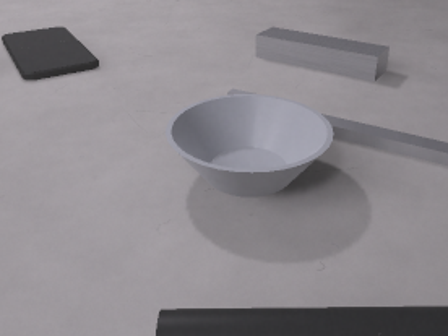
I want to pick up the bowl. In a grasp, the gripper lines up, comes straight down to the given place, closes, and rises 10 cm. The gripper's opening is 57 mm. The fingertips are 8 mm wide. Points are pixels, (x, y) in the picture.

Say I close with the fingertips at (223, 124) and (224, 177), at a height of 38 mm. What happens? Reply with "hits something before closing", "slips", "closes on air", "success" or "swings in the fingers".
closes on air
